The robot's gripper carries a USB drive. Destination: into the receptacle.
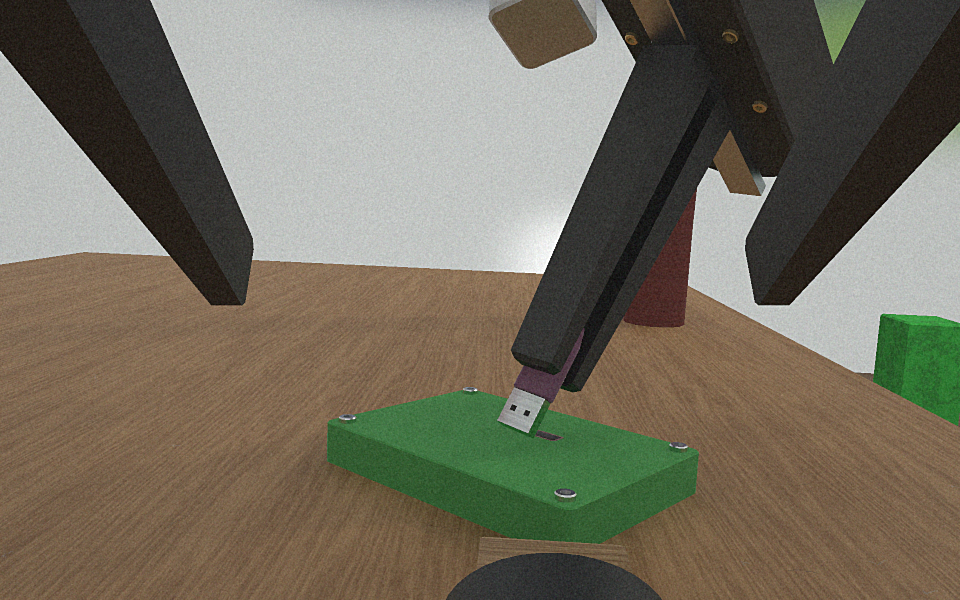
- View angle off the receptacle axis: 73°
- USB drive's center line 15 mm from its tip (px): (536, 386)
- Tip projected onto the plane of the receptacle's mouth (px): (513, 451)

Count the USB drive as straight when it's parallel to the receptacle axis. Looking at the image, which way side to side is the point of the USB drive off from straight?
Left

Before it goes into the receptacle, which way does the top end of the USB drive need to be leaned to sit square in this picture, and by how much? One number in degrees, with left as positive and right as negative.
23°

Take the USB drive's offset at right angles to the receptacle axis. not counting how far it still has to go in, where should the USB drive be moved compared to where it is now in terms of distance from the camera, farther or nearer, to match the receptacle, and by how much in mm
farther, 18.8 mm

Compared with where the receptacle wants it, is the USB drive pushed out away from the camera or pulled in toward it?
Pulled in

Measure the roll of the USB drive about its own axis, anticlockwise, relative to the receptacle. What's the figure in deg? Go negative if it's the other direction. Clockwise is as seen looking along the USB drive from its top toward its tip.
4

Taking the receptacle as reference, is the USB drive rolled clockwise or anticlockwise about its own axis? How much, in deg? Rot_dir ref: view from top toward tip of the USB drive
Anticlockwise, 4°
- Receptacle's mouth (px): (542, 434)
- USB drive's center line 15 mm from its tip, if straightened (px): (517, 381)
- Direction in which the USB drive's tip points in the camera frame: [-0.46, 0.85, -0.25]
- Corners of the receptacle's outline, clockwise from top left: (523, 431), (532, 428), (561, 437), (552, 440)
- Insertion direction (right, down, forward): [-0.04, 0.99, 0.14]

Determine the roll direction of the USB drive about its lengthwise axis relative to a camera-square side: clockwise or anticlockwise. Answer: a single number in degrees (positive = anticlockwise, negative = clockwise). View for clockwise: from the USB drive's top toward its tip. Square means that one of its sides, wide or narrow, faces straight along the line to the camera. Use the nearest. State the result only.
-33

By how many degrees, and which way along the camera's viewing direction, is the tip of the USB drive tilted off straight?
25° toward the camera

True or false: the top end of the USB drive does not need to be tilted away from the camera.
True
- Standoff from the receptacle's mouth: 6.7 mm
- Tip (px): (514, 429)
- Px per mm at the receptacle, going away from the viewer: 0.9
